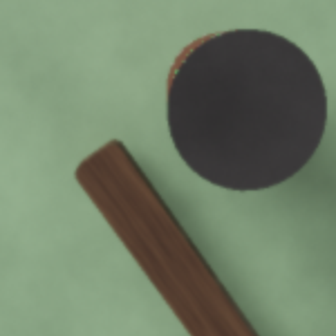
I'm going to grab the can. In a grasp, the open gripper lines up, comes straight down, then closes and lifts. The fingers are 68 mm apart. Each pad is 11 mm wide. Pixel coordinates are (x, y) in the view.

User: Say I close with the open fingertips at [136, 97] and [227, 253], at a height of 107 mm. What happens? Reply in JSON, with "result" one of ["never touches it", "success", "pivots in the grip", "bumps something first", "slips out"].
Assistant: {"result": "slips out"}
